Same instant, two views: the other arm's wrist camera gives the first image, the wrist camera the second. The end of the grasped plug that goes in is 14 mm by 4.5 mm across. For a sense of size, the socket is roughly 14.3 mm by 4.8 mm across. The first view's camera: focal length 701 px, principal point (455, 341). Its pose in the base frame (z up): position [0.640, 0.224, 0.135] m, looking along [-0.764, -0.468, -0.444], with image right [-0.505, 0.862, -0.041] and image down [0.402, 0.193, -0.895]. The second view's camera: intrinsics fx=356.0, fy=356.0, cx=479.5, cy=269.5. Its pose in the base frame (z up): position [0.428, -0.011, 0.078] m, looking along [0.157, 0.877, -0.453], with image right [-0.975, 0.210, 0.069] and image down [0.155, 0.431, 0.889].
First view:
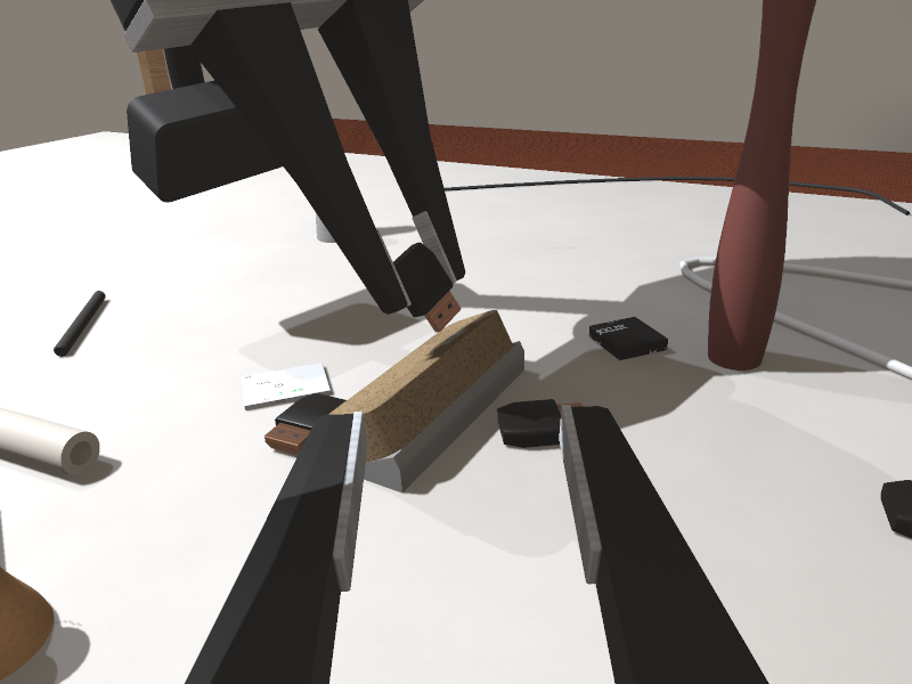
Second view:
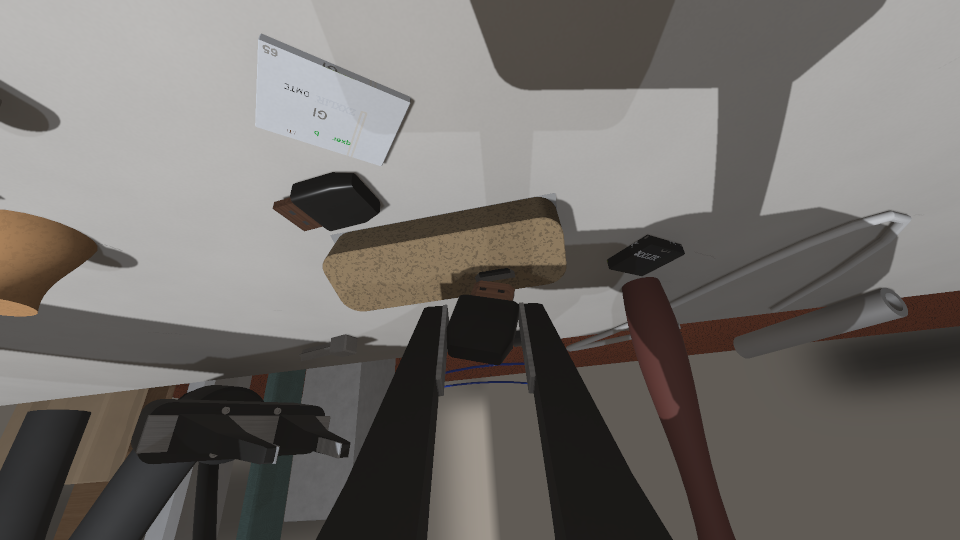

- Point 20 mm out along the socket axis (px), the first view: (431, 287)
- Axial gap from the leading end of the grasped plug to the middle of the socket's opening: 6 mm

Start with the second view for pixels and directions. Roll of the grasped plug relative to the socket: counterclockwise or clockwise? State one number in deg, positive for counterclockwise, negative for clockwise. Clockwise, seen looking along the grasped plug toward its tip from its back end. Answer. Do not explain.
-11

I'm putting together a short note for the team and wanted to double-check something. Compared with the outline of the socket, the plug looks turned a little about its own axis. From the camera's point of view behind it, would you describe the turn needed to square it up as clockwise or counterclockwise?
Counterclockwise
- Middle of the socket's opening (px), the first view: (454, 336)
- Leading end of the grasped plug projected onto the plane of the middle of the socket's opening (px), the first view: (454, 336)
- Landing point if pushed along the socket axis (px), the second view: (494, 275)
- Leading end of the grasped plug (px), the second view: (494, 286)
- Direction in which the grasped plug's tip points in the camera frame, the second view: [0.23, -0.63, 0.75]

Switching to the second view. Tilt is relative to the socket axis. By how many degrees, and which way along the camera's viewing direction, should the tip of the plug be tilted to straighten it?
3° away from the camera

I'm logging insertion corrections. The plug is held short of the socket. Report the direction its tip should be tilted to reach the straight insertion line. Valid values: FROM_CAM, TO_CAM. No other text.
FROM_CAM
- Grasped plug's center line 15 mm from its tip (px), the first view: (425, 287)
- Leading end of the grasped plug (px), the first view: (447, 321)
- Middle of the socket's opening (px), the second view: (494, 275)

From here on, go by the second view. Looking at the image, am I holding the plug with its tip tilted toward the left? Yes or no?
No

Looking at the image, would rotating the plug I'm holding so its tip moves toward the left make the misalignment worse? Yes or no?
No
